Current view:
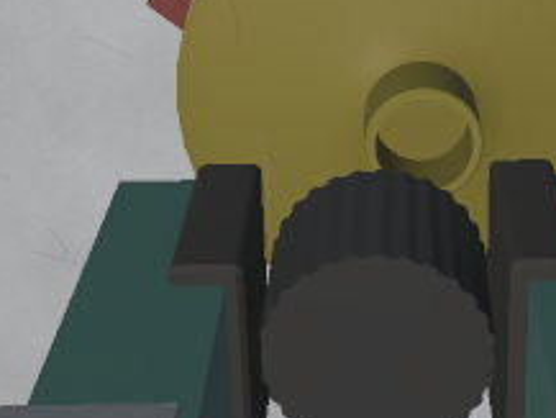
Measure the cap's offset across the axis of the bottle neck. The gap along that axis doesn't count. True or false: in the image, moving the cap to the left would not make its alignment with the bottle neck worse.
False
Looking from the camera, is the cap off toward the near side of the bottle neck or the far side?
Near side
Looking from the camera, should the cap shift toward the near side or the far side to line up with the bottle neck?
Far side
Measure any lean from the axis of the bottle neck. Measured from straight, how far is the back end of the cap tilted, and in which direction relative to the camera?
4.7°, away from the camera
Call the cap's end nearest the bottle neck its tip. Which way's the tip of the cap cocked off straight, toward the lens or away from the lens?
Toward
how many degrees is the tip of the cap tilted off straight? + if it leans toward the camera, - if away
+4.7°
